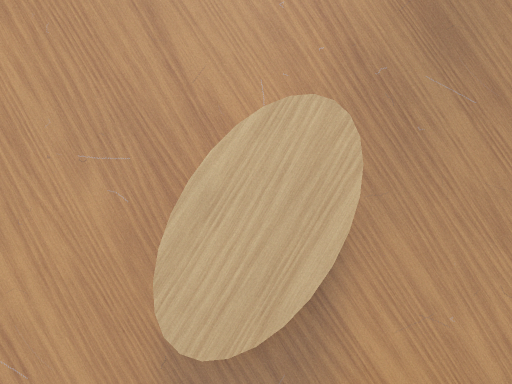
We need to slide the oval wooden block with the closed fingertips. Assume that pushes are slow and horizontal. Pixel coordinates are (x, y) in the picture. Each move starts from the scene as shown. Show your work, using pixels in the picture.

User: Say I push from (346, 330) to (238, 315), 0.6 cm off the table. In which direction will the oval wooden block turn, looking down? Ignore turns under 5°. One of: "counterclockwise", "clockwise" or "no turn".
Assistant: Center of mass: (259, 230)
Looking along the push, its line passes 3.2 cm left of the center of mass.
Pushing on the left turns it clockwise.
Answer: clockwise

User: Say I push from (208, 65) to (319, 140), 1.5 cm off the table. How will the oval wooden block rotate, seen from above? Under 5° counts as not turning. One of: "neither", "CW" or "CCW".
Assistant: Center of mass: (259, 230)
Looking along the push, its line passes 4.2 cm left of the center of mass.
Pushing on the left turns it clockwise.
Answer: CW

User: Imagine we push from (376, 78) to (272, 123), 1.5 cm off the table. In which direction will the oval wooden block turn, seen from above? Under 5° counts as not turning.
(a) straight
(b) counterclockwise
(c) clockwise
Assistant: Center of mass: (259, 230)
Looking along the push, its line passes 3.6 cm right of the center of mass.
Pushing on the right turns it counterclockwise.
Answer: b

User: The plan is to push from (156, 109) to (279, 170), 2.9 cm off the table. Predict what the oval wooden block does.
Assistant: Center of mass: (259, 230)
Looking along the push, its line passes 2.2 cm left of the center of mass.
Pushing on the left turns it clockwise.
Answer: It slides, and turns clockwise by about 30° (seen from above).
